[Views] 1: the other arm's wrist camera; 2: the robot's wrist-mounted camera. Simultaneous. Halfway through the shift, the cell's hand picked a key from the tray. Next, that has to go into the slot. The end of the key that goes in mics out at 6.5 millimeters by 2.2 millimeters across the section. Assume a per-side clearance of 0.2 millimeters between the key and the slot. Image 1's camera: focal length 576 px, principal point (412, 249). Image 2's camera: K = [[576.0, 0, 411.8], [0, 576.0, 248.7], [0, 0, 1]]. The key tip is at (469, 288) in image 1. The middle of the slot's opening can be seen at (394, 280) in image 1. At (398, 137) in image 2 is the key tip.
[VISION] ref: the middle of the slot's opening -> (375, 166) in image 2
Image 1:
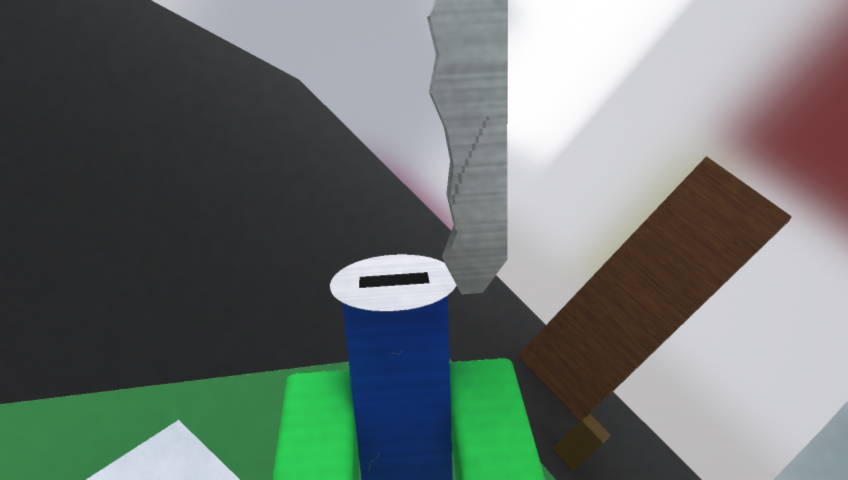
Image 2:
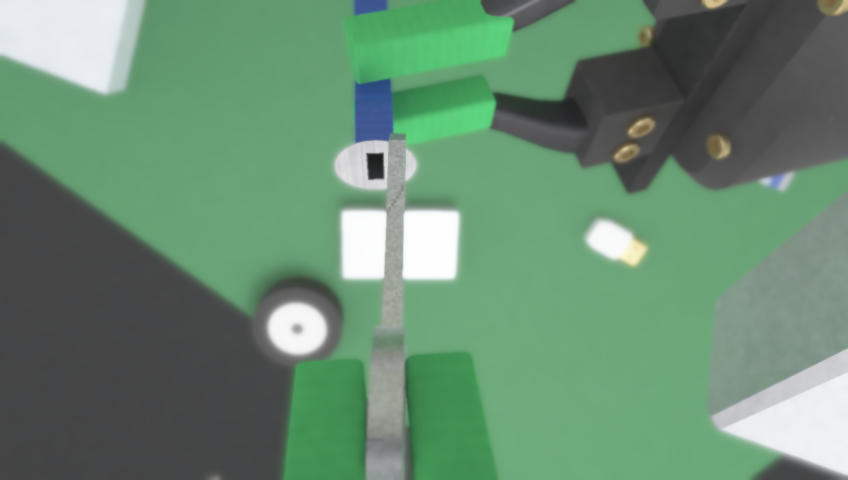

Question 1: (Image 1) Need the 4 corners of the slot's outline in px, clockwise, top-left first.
(359, 277), (427, 272), (429, 283), (358, 288)

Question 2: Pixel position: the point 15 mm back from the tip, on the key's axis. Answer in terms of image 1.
(466, 124)

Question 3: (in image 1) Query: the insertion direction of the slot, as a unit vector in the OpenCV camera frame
[0.05, 0.92, 0.39]

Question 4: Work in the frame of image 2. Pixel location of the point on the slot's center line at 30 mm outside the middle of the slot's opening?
(381, 359)

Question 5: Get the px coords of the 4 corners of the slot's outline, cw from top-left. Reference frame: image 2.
(366, 152), (383, 152), (384, 179), (368, 179)

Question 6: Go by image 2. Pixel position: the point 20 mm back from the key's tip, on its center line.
(394, 264)

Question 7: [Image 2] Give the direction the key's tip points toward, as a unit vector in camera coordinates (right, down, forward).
[0.01, -0.88, 0.47]

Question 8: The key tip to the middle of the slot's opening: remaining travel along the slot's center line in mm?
0.2 mm

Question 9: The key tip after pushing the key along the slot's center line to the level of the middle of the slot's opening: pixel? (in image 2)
(398, 136)

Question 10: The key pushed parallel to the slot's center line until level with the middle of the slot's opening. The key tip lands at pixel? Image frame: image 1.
(469, 291)

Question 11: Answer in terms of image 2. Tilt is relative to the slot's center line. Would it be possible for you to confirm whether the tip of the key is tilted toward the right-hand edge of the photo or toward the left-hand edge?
It is tilted toward the right-hand edge.

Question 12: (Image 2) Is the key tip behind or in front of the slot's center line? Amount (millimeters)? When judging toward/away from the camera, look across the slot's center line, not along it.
6.9 mm in front

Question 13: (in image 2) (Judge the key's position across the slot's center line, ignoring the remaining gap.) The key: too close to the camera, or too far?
Too close

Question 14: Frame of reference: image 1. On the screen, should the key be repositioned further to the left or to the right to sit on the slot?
It should be repositioned further to the left.

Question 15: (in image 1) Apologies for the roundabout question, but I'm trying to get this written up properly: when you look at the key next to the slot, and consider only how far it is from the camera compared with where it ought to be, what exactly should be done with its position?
Move it farther from the camera

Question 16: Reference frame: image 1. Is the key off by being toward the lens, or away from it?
Toward the lens, 2.9 mm.
